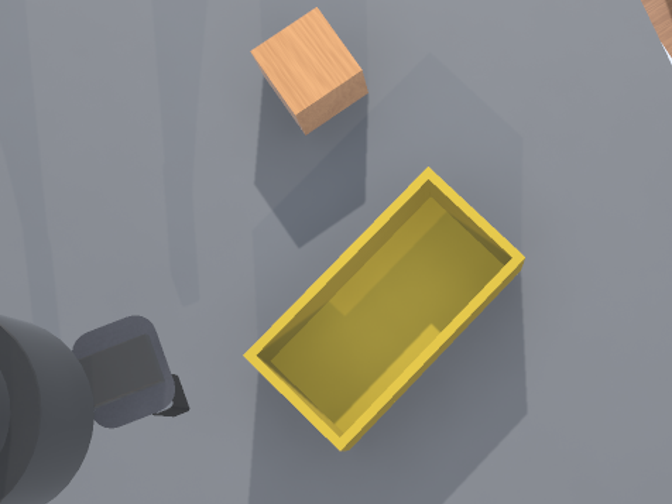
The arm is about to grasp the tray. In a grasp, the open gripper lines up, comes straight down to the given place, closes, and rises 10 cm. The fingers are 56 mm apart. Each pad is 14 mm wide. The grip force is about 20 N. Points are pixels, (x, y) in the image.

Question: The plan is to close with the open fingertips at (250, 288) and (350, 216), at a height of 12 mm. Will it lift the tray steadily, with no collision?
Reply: No
